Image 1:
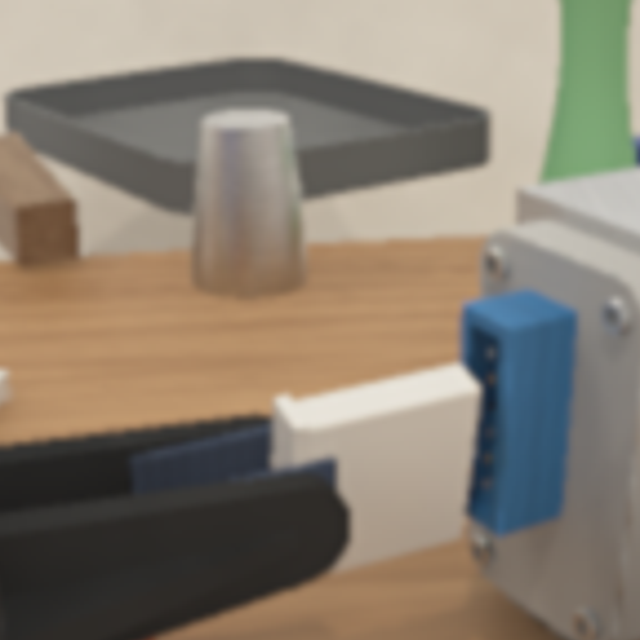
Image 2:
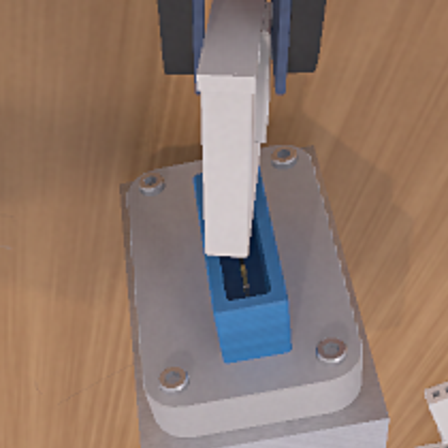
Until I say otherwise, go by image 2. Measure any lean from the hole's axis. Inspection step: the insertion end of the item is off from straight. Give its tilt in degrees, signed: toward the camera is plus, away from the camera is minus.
4°
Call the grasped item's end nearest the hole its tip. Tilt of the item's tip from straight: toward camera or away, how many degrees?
Toward, 4°
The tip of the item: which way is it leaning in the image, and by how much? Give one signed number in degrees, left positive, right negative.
8°
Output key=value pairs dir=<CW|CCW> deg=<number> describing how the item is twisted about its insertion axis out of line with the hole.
dir=CW deg=12
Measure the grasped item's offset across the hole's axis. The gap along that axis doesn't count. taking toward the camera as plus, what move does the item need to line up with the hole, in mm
+4.5 mm
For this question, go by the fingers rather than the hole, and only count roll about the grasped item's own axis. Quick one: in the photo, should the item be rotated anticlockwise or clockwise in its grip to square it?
It should be rotated anticlockwise in its grip.
